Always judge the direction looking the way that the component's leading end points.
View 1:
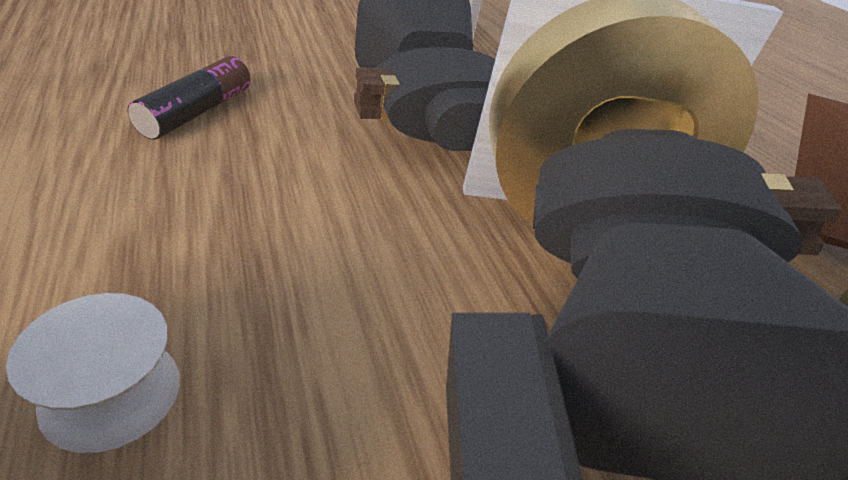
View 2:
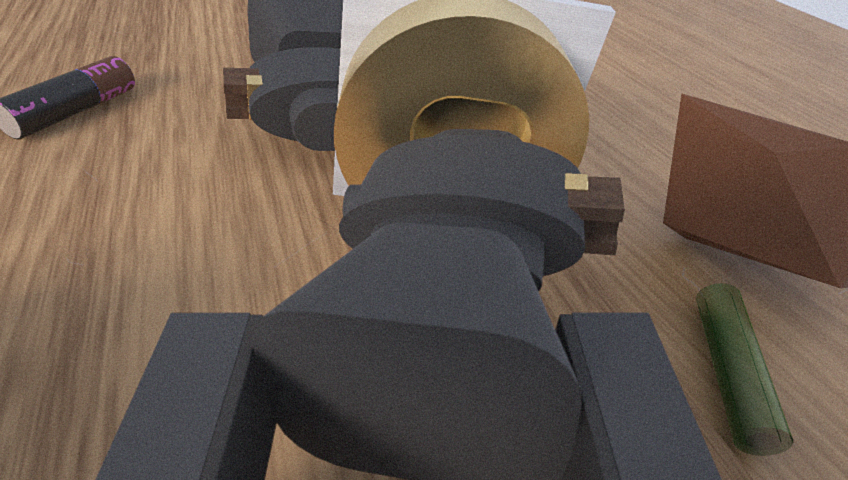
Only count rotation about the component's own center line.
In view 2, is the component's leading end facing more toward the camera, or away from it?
Away
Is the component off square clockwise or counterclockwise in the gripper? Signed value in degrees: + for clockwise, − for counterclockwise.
-5
